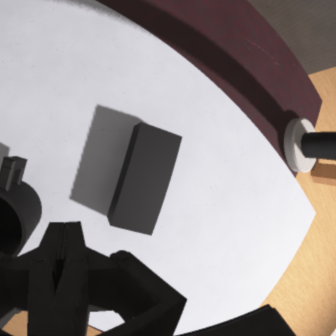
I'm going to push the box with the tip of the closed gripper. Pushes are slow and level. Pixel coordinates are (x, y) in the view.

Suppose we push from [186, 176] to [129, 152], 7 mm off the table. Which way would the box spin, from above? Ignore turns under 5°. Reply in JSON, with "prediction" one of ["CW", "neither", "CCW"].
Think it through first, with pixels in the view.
In the view, it goes mostly left.
The center of mass is at [143, 179].
The push's line passes above the center of mass.
Pushing left, above the center of mass, turns it counterclockwise.
Answer: {"prediction": "CCW"}
